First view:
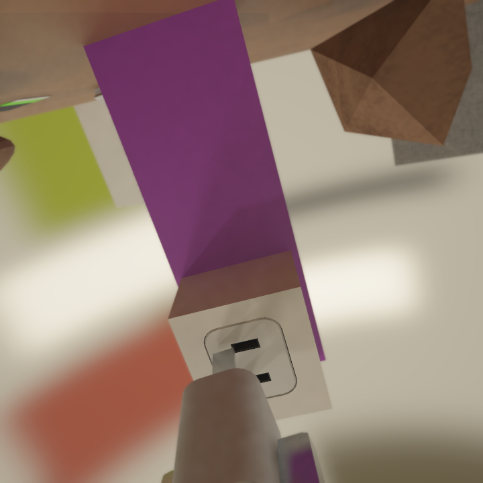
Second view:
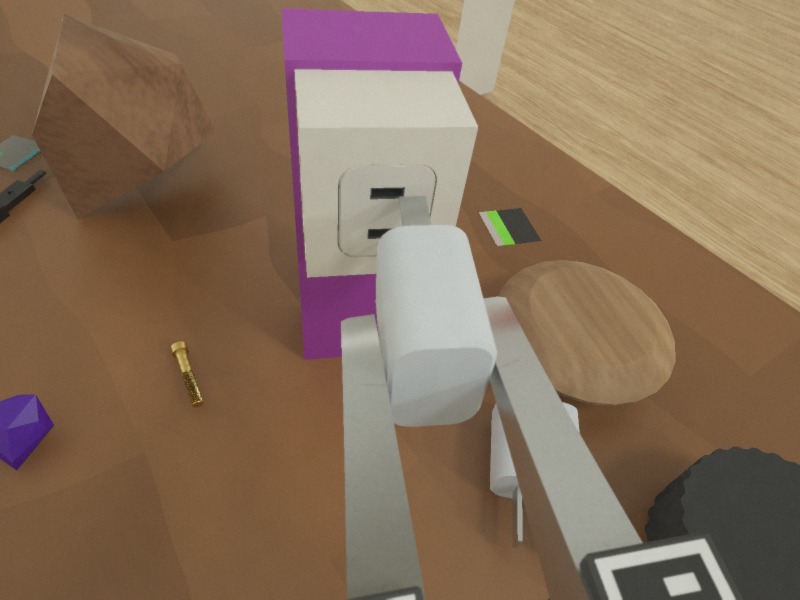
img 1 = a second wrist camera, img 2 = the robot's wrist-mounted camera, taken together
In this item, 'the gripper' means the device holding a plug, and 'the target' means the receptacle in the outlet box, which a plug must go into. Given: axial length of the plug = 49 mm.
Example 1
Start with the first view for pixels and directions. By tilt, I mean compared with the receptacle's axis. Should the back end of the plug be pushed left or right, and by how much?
Left, 4°

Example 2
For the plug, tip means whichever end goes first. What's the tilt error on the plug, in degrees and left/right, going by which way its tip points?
4° left

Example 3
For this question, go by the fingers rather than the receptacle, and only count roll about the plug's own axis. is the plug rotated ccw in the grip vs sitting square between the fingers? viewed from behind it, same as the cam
no

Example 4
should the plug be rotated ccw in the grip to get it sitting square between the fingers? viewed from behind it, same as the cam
yes

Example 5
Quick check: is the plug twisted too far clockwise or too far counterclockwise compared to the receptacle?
counterclockwise

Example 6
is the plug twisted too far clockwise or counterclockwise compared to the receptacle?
counterclockwise

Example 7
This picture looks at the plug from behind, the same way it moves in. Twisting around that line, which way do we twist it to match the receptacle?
Clockwise.

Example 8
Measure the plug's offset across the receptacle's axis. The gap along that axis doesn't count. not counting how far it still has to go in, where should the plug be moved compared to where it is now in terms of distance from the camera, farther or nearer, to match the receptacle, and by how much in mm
nearer, 1.3 mm

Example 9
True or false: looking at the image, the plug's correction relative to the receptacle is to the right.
True
